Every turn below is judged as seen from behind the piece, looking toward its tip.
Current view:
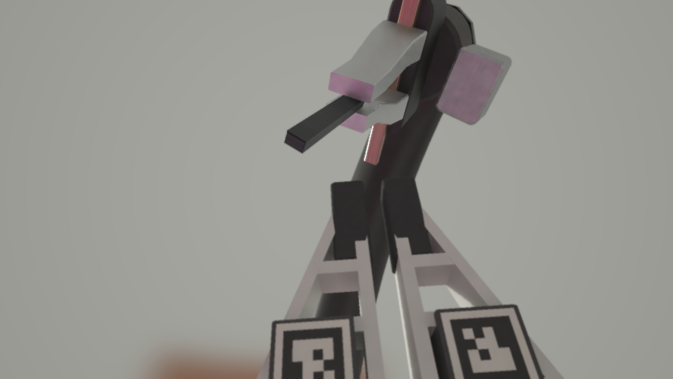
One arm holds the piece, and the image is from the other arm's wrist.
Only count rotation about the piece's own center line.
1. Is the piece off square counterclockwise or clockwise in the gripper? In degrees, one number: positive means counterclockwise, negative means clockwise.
11.3
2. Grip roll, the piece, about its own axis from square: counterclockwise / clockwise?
Counterclockwise
